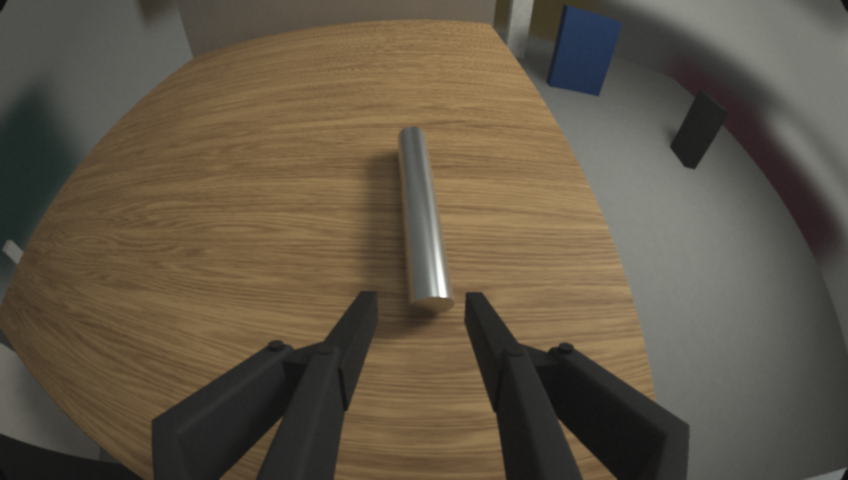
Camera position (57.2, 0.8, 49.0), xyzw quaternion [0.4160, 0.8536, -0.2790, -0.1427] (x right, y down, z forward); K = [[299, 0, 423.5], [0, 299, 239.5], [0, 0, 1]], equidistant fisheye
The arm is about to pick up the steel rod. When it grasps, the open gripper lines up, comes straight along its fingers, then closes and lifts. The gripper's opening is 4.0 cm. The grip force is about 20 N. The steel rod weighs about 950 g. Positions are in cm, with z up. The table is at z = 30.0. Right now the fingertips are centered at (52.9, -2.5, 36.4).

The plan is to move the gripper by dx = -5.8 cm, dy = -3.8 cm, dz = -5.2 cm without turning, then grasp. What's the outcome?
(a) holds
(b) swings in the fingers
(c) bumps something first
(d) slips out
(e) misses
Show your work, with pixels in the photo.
Open fingertips: (400, 248) and (455, 249)
Their height above the table: 1.2 cm
Way in: clear.
The fingers overlap it by 3.2 cm from their tips.
Width at the pads: 3.0 cm
Once gripped, the pads press on it about 10° from head-on.
Weight: about 950 g
Center of mass: (419, 201)
That's more twist than the pads can resist.
Answer: b

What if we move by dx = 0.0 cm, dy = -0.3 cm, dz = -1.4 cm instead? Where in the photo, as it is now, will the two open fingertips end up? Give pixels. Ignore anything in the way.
(376, 314) and (455, 315)

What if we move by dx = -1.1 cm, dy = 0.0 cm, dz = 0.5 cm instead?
(392, 284) and (479, 285)
